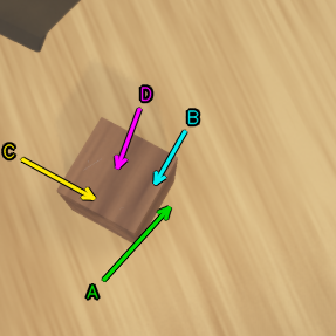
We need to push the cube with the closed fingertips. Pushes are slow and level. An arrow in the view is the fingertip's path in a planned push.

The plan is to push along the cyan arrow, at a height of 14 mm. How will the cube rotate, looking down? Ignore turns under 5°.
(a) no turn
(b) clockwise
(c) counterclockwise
b

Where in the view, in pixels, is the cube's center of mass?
(120, 185)
